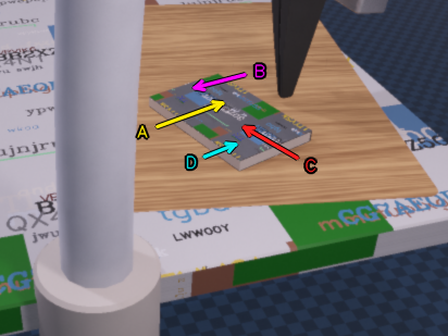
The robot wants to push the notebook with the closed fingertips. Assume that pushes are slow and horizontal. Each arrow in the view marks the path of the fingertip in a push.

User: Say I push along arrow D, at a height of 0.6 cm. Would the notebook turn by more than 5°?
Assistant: Yes
